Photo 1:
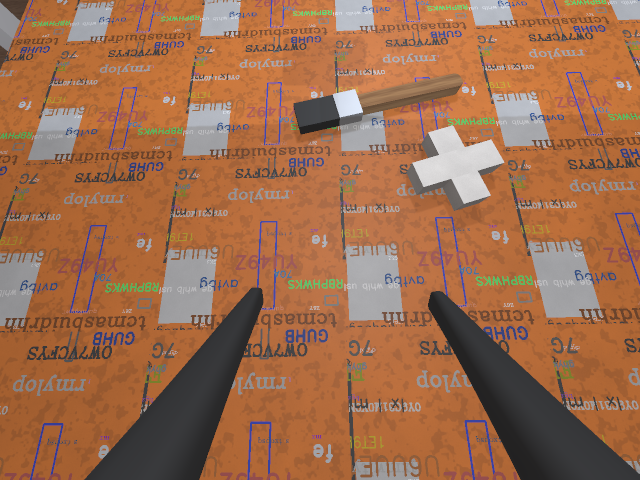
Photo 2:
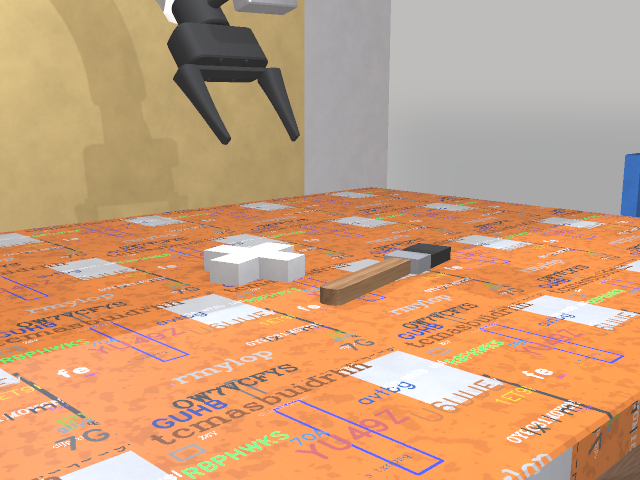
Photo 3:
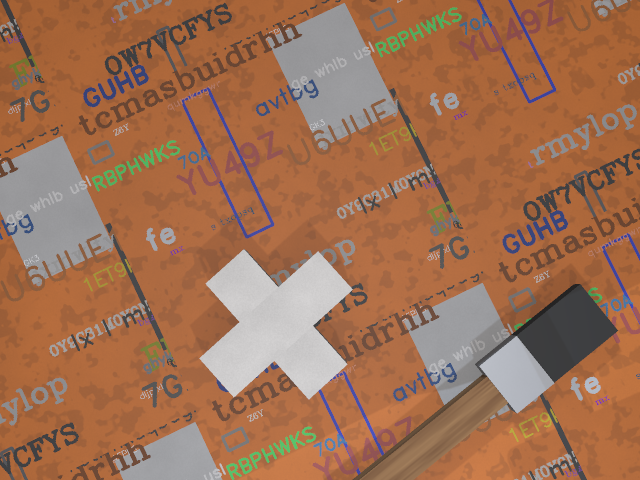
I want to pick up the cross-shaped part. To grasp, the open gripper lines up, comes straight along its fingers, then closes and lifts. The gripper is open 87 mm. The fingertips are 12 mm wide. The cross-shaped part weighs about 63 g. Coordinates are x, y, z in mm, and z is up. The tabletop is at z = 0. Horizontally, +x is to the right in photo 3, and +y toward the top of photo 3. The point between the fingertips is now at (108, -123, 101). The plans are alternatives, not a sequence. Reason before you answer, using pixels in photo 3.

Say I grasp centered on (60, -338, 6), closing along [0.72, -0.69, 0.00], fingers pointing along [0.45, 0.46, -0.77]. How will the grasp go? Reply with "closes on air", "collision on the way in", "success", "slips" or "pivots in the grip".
Open fingertips: (231, 352) and (346, 464)
Their height above the table: 6 mm
Way in: a finger hits the cross-shaped part at (211, 372).
Answer: collision on the way in

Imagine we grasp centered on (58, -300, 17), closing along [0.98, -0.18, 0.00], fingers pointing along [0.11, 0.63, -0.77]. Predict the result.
Open fingertips: (205, 323) and (366, 352)
Their height above the table: 17 mm
Way in: clear.
The fingers overlap it by 6 mm from their tips.
They meet a corner or a slope.
That's too steep for friction to hold.
Answer: It slips out of the fingers as they lift.

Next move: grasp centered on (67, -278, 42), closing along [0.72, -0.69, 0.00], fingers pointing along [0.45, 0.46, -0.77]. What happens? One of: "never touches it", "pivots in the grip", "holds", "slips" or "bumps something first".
Open fingertips: (239, 237) and (362, 357)
Their height above the table: 42 mm
Way in: clear.
Between the pads: nothing. They close 25 mm short of it.
Answer: never touches it

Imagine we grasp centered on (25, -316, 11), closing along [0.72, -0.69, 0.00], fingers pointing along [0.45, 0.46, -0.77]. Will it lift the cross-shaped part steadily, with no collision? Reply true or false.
Open fingertips: (167, 312) and (282, 424)
Their height above the table: 11 mm
Way in: clear.
The fingers overlap it by 9 mm from their tips.
Width at the pads: 27 mm
Once gripped, the pads press on it head-on.
Weight: about 63 g
Center of mass: (277, 323)
The pads can hold that.
Answer: true

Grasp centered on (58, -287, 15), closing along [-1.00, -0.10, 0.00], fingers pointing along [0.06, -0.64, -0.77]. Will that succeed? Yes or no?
Open fingertips: (204, 321) and (365, 306)
Their height above the table: 15 mm
Way in: clear.
The fingers overlap it by 9 mm from their tips.
They meet a corner or a slope.
That's too steep for friction to hold.
Answer: No

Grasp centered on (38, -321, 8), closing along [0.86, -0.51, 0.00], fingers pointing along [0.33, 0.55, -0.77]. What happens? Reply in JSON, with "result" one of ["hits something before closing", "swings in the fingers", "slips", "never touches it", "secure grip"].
Open fingertips: (181, 334) and (319, 417)
Their height above the table: 8 mm
Way in: clear.
The fingers overlap it by 16 mm from their tips.
Width at the pads: 29 mm
Once gripped, the pads press on it head-on.
Weight: about 63 g
Center of mass: (277, 323)
The pads can hold that.
Answer: {"result": "secure grip"}
